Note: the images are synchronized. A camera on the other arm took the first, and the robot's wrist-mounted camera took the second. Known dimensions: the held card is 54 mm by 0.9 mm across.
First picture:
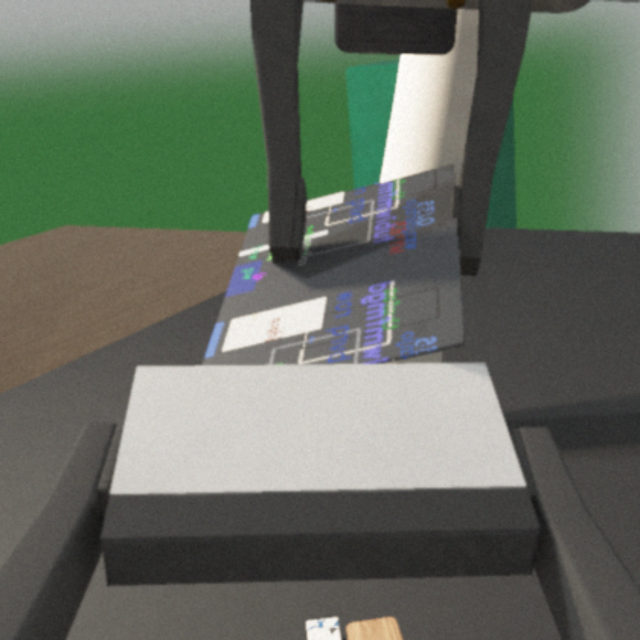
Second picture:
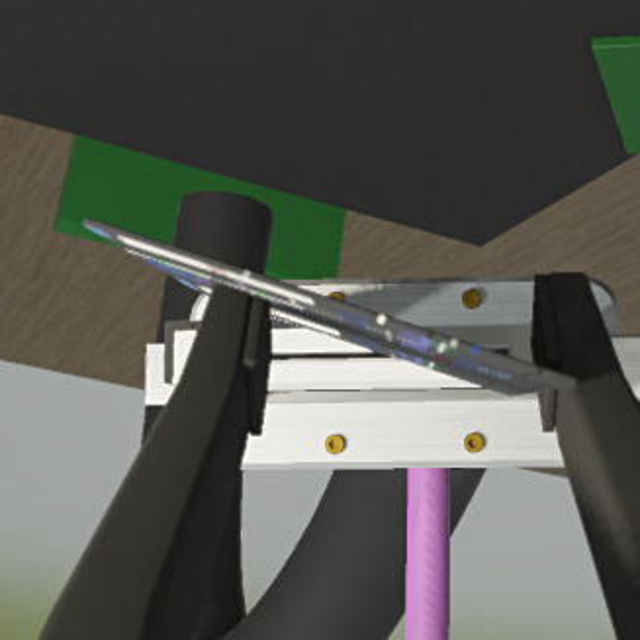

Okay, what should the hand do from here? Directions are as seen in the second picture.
Tilt the held card's back end 7.2° left, pivoting on its tip. Roll it 18.7° counterclockwise, as seen from its back end. Move the held card 2.1 mm left and 1.6 mm toward the bottom of the picture. Then push it straight in.

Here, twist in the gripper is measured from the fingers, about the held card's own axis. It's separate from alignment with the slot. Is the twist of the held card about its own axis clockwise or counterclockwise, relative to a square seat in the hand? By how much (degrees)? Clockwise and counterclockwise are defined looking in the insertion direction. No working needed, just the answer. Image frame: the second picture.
18.7° clockwise
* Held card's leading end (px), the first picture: (323, 376)
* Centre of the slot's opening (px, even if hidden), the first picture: (313, 386)
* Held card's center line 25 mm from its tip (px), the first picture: (333, 309)
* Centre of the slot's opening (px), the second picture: (350, 354)
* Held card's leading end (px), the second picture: (357, 343)
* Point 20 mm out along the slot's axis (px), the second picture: (329, 346)
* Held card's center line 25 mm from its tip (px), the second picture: (351, 334)
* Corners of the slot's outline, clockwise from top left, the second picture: (202, 353), (502, 348), (502, 355), (202, 360)
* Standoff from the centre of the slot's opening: 5.7 mm
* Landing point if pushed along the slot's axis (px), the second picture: (362, 345)
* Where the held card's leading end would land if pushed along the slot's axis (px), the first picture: (324, 393)
